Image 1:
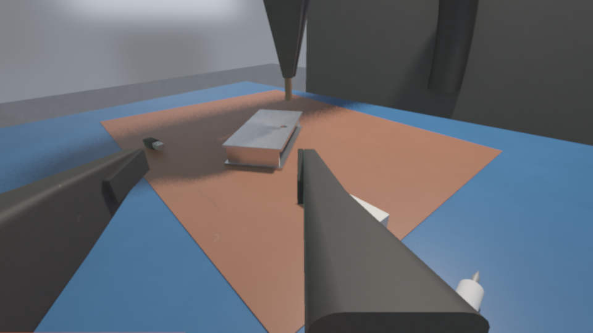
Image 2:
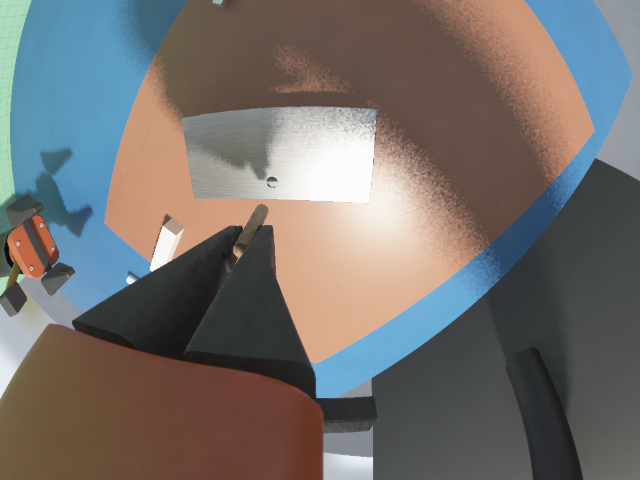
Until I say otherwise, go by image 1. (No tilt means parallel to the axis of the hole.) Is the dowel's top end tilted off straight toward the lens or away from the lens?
Away from the lens, 5 degrees.

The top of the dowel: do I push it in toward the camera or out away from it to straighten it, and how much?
In toward the camera, 5 degrees

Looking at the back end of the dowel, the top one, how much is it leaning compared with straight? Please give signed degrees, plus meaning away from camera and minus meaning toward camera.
+5°

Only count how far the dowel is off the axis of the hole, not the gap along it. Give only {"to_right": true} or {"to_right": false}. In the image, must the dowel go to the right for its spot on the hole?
{"to_right": false}

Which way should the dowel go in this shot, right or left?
It should go left.
